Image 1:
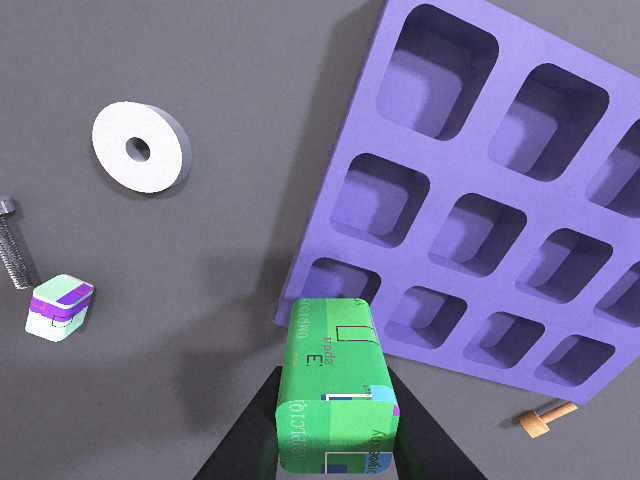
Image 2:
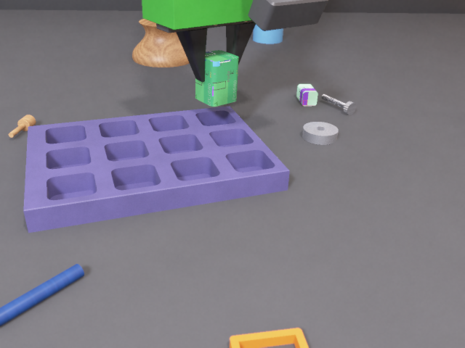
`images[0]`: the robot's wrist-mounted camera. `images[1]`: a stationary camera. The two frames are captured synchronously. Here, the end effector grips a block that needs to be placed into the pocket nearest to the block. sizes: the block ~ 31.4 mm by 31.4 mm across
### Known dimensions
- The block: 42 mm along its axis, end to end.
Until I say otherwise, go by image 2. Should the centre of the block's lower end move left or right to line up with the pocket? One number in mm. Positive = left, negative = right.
0.1
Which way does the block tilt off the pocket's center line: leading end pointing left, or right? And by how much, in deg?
1° left
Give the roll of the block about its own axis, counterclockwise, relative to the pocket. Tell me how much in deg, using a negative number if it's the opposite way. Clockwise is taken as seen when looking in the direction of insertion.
19
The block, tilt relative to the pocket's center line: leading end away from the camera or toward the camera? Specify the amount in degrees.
0°
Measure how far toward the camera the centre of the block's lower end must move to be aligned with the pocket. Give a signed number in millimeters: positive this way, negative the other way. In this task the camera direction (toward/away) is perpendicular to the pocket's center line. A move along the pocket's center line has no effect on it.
7.7
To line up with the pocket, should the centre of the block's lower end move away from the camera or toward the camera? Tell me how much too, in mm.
7.7 mm toward
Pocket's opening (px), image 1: (338, 294)
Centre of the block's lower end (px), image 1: (329, 329)
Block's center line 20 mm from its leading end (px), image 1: (332, 369)
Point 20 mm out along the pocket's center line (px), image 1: (342, 323)
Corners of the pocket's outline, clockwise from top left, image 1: (315, 253), (385, 275), (357, 330), (293, 312)
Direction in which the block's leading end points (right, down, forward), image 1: [0.00, -0.39, 0.92]
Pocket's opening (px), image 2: (215, 118)
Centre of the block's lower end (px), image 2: (215, 99)
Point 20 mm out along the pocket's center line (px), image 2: (215, 98)
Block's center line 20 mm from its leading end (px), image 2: (216, 79)
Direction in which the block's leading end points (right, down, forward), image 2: [-0.04, 0.87, 0.49]
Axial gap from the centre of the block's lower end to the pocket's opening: 16.5 mm
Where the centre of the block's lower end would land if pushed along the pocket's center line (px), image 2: (215, 114)
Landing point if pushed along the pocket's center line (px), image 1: (327, 305)
